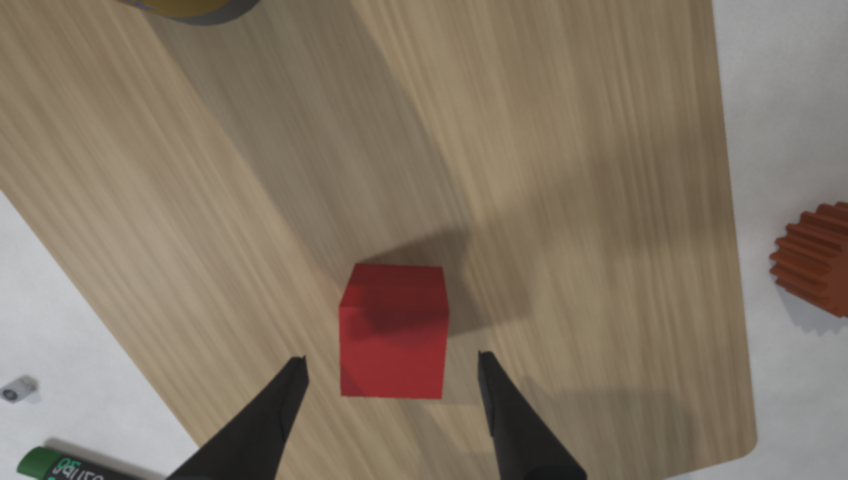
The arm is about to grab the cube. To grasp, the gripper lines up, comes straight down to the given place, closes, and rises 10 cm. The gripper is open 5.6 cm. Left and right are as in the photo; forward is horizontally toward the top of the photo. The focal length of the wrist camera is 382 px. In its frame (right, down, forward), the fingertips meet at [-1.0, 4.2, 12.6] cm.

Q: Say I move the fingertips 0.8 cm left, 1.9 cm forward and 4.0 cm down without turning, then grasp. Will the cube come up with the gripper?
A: No
